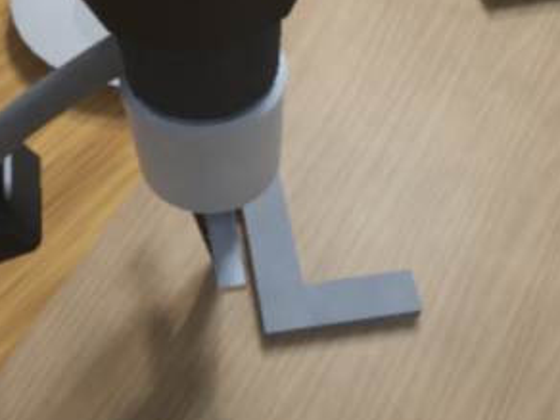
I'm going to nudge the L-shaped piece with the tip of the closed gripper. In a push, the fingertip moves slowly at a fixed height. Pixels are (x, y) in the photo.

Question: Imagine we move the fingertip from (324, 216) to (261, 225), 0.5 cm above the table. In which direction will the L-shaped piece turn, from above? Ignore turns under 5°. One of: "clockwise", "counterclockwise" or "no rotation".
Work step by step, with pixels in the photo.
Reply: In the photo, it goes mostly left.
The center of mass is at (305, 269).
The push's line passes above the center of mass.
Pushing left, above the center of mass, turns it counterclockwise.
Answer: counterclockwise
